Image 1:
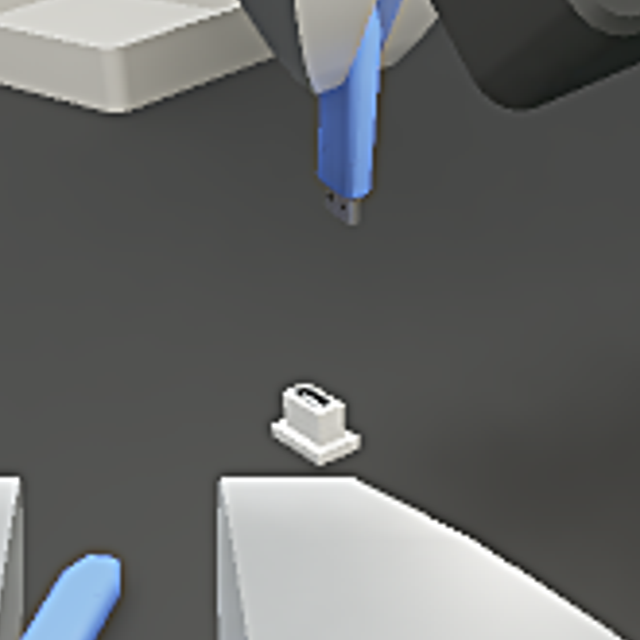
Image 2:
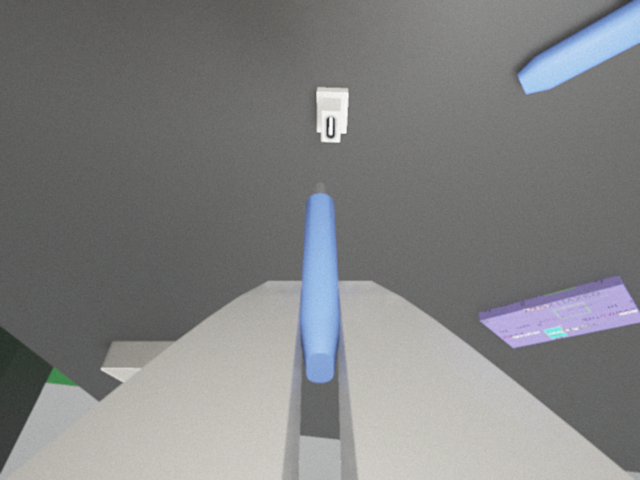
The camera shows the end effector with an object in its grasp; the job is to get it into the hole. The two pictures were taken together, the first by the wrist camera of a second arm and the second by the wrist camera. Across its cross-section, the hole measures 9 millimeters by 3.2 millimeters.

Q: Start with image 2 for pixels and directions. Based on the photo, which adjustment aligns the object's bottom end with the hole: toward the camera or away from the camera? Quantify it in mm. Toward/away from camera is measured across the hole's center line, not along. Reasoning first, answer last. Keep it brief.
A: Image 2: tip at [320, 197], hole at [330, 127]
Image 1: tip at [341, 214], hole at [312, 397]
Let g be the gap along the axis, d the offset away from image 2's camera, and s the offset to the right in image 2
s ≈ -1.1 mm
In image 2 it looks 15.9 mm out along the axis: 0.59 g + 0.8 d + 0.01 s = 15.9
In image 1 it looks 33.2 mm out along the axis: 0.87 g + 0.42 d - 0.25 s = 33.2
Solving: g = 43.9 mm, d = -12.5 mm
Answer: away, 12.5 mm
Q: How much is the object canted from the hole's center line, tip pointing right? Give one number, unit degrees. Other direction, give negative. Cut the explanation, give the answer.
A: -3
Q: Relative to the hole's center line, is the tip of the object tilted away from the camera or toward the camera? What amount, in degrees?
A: away, 15°
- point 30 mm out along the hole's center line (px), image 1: [303, 262]
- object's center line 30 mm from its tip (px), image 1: [349, 73]
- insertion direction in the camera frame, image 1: [0.11, 0.89, 0.43]
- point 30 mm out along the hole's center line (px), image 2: [324, 193]
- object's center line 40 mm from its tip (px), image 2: [320, 336]
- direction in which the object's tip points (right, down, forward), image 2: [0.00, -0.62, 0.79]
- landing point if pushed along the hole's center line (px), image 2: [330, 92]
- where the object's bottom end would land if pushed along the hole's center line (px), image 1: [352, 420]
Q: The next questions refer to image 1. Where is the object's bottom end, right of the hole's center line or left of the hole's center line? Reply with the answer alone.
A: right
